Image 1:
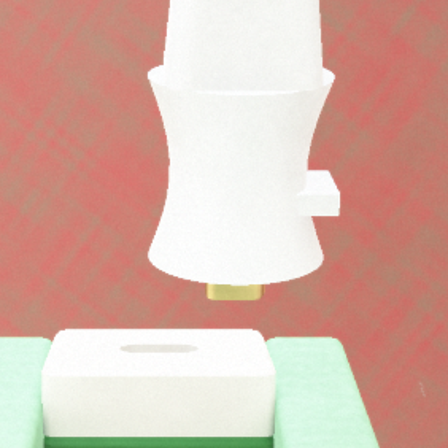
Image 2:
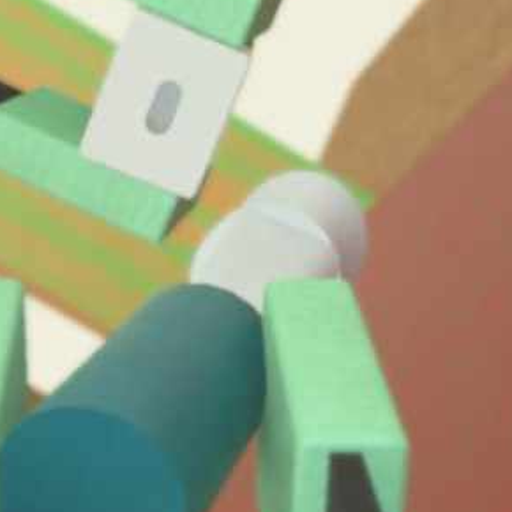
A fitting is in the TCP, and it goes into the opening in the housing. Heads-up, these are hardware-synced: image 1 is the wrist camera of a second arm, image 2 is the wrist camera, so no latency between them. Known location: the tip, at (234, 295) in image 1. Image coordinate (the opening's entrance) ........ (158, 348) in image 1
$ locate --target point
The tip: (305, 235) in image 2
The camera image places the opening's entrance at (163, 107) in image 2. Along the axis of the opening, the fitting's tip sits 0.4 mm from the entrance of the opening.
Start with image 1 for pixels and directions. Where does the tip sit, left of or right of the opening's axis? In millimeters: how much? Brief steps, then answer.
Tip at (234, 295), opening at (158, 348)
Gap along the axis ≈ 0.4 mm
Pushed straight in, it lands at (234, 299)
Its miss has a component of 74.4 px right
Scale that way ≈ 9.8 px/mm
Offset = 74.4 / 9.8 = 7.6 mm
Answer: 7.6 mm right

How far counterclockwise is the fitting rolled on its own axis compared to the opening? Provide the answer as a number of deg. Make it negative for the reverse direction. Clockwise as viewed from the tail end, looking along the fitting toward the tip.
1

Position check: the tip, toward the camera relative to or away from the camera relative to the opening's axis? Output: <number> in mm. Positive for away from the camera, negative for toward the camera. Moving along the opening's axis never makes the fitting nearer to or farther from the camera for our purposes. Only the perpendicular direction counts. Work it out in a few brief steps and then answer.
Image 1: tip at (234, 295), opening at (158, 348)
Image 2: tip at (305, 235), opening at (163, 107)
Let g be the gap along the axis, d the offset away from image 1's camera, and s the offset to the right in image 1
s ≈ 7.6 mm
In image 1 it looks 5.9 mm out along the axis: 0.97 g + 0.24 d - 0.01 s = 5.9
In image 2 it looks 23.0 mm across the axis (right is positive): 1.0 d - 0.05 s = 23.0
Solving: g = 0.4 mm, d = 23.4 mm
Answer: 23.4

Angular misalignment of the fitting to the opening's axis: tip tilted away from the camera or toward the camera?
Away

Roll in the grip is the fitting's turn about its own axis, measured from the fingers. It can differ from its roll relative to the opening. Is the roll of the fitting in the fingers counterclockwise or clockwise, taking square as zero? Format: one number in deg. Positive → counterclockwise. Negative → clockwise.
-21
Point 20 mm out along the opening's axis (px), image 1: (158, 129)
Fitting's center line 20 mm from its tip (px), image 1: (239, 120)
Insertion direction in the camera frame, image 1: [0.00, 0.98, 0.21]
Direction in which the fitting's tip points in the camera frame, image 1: [0.00, 0.91, 0.41]
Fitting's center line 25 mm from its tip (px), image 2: (263, 287)
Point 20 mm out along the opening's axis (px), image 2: (147, 149)
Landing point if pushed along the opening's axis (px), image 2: (305, 233)
